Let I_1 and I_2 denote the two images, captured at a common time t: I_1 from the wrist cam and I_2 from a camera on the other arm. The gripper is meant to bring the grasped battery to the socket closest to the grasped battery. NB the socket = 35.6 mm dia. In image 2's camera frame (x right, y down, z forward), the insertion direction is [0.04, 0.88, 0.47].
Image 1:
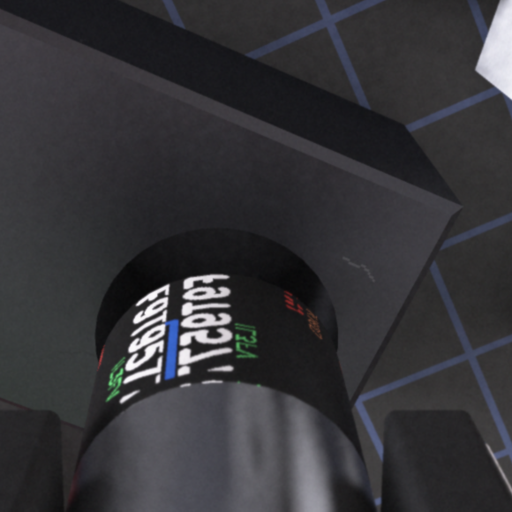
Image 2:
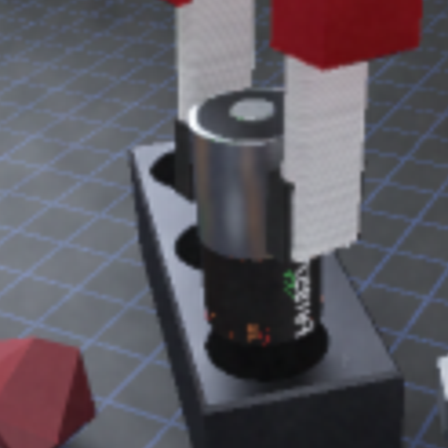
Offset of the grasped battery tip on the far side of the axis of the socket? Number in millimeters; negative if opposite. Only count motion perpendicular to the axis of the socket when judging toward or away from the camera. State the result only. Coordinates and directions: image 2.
0
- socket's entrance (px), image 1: [216, 341]
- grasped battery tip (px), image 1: [219, 384]
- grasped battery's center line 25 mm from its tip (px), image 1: [220, 502]
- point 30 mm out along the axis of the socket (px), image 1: [218, 464]
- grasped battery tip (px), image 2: [264, 310]
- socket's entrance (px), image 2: [267, 342]
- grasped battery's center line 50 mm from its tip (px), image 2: [255, 151]
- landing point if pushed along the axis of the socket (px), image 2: [266, 343]
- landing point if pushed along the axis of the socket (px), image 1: [218, 344]
